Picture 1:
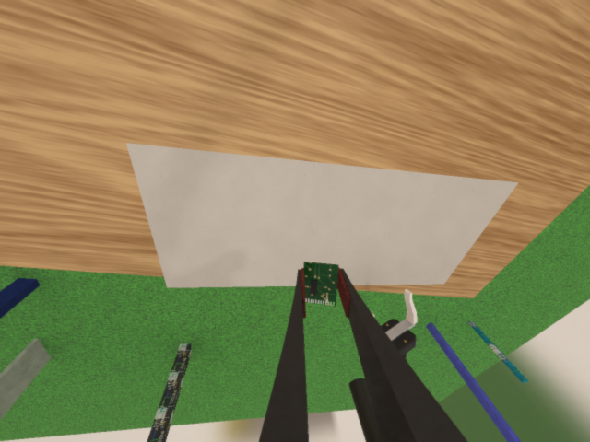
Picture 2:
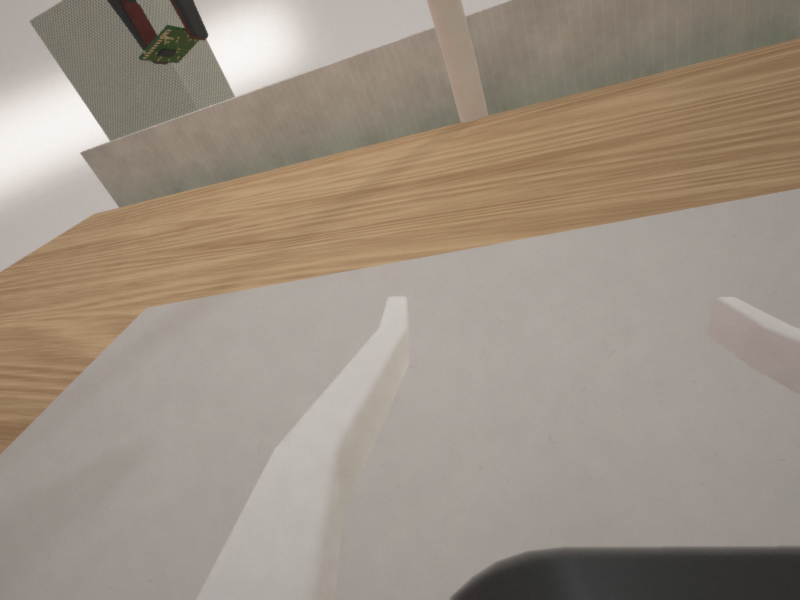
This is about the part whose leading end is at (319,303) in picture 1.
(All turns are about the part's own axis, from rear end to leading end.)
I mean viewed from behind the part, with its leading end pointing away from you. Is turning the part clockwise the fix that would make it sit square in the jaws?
No
